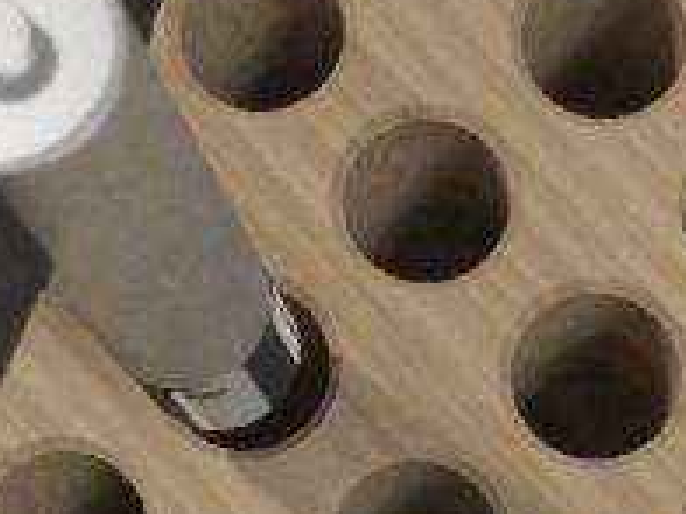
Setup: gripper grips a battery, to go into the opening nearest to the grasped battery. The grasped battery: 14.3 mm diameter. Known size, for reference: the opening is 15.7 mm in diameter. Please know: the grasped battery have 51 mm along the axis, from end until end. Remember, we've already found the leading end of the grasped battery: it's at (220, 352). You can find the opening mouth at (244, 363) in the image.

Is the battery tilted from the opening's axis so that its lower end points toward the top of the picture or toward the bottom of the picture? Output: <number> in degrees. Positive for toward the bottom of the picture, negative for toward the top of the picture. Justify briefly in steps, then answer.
Lower end at (220, 352)
30 mm back along its center line: (113, 207)
If it were straight, that would be at (132, 237)
The difference has a component of 30.5 px toward the top of the picture
At about 14.35 px/mm, that's 30.5 / 14.35 = 2.1 mm
Its rear end leans asin(2.1 / 30) = 4° that way, so its lower end points toward the bottom of the picture
Answer: 4
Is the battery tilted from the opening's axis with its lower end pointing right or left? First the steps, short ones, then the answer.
Lower end at (220, 352)
30 mm back along its center line: (113, 207)
If it were straight, that would be at (132, 237)
The difference has a component of 19.9 px left
At about 14.65 px/mm, that's 19.9 / 14.65 = 1.4 mm
Its rear end leans asin(1.4 / 30) = 3° that way, so its lower end points right
Answer: Right
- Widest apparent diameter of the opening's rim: 171 px
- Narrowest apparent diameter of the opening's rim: 165 px
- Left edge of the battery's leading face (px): (140, 354)
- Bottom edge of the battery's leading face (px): (217, 431)
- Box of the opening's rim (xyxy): [159, 281, 329, 447]
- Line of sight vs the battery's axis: 23°
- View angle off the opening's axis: 18°
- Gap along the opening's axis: 5.6 mm
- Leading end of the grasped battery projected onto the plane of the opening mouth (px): (232, 368)
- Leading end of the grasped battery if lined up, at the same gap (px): (232, 347)
